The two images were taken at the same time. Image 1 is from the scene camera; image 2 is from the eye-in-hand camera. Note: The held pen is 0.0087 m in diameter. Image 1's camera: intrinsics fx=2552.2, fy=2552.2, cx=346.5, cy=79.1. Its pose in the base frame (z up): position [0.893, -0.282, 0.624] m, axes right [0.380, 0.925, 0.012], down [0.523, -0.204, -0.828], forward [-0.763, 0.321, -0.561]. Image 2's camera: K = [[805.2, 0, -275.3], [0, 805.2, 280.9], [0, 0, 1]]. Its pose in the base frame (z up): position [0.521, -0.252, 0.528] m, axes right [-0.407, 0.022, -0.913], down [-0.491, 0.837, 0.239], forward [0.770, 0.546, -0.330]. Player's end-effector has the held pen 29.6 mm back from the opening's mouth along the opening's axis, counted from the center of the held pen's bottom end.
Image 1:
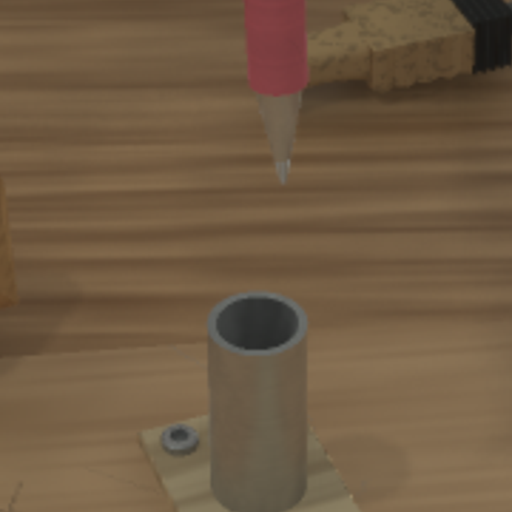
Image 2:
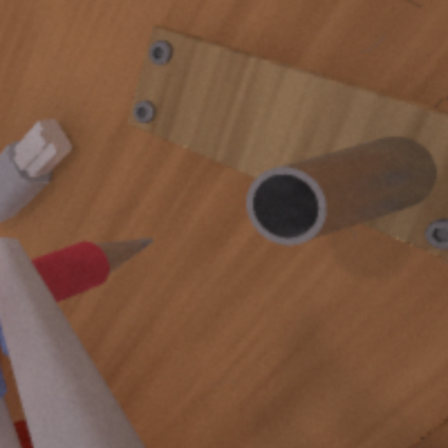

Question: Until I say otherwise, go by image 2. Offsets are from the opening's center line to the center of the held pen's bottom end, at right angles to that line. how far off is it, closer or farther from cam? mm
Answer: farther, 5 mm
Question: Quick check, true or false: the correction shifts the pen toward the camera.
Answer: True
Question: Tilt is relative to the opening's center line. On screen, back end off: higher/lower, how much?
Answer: Lower, 2.9°
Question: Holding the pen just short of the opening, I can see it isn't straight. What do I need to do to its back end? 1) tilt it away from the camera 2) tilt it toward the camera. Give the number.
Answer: 1
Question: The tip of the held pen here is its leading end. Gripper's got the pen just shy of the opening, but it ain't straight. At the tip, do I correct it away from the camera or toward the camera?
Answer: Toward
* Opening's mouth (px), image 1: (257, 323)
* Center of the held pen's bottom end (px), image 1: (283, 182)
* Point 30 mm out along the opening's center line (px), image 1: (255, 166)
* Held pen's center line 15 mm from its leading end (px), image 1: (279, 94)
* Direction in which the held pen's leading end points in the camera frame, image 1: [0.03, 0.87, 0.50]
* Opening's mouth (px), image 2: (284, 206)
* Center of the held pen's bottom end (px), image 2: (151, 240)
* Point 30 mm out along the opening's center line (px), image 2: (174, 240)
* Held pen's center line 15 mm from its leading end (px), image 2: (97, 260)
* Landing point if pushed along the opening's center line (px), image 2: (258, 207)
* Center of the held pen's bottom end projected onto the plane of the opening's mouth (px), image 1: (283, 337)
